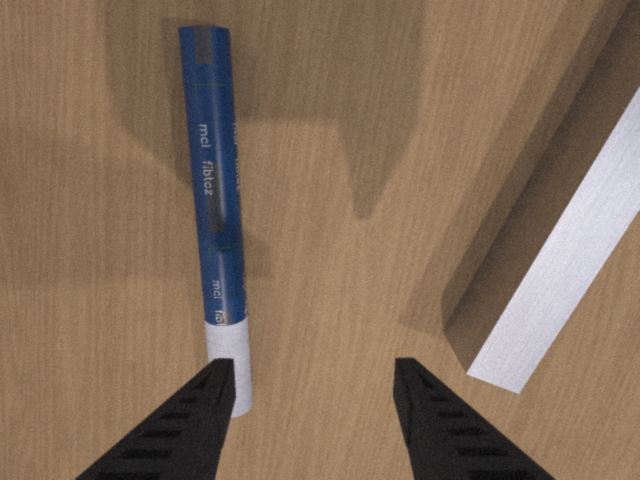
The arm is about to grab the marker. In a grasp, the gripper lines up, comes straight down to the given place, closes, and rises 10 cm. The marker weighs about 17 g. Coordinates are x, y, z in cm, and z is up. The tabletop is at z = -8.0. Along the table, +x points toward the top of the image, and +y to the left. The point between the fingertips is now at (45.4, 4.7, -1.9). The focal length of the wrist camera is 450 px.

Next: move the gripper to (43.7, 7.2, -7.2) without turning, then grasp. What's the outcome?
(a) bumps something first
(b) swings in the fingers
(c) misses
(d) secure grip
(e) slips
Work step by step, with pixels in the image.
Open fingertips: (194, 334) and (302, 334)
Their height above the table: 0.8 cm
Way in: clear.
The fingers overlap it by 0.9 cm from their tips.
Width at the pads: 1.6 cm
Once gripped, the pads press on it head-on.
Weight: about 17 g
Center of mass: (220, 242), 3.8 cm horizontally from the middle of where it's gripped
The pads can hold that.
Answer: d
